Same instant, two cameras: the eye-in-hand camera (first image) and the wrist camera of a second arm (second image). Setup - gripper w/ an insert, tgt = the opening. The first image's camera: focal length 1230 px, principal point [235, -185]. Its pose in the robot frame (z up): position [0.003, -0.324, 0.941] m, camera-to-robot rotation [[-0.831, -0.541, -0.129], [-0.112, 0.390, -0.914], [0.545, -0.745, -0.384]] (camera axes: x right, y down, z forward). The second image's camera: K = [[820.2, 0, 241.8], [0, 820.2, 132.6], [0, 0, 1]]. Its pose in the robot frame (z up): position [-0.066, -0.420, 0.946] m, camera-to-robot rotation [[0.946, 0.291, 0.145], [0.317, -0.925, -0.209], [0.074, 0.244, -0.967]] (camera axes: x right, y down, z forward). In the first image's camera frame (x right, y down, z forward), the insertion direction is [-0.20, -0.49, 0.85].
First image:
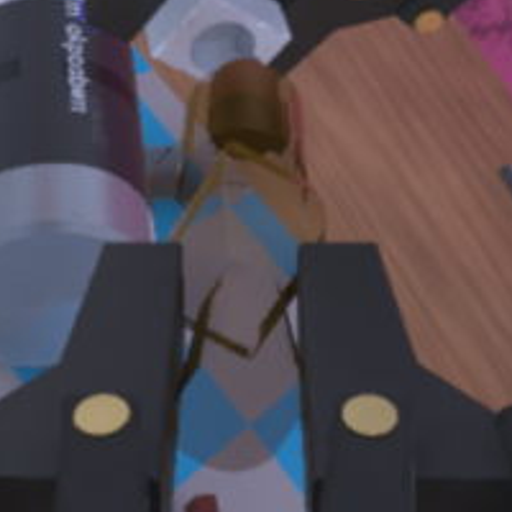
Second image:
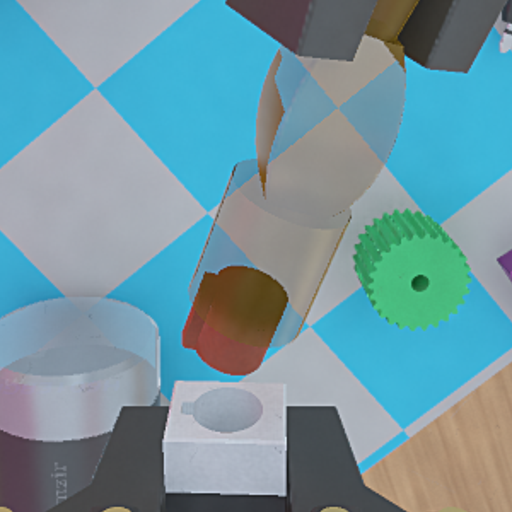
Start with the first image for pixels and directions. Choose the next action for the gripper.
Swing the insert's back end 9° right and 18° farther from the camera, pivoting on its tip. Twist it 8° clockwise, as seen from its back end. Shift the insert 1.3 mm left and 1.2 mm farther from the camera. Then guide it straight in.
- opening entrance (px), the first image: [222, 48]
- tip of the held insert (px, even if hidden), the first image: [244, 88]
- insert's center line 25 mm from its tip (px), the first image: [242, 182]
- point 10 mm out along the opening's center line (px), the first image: [236, 92]
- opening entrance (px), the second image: [227, 409]
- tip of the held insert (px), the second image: [226, 351]
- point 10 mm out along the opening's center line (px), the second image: [226, 349]
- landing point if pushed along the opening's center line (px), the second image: [227, 416]
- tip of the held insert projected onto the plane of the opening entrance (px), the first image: [229, 40]
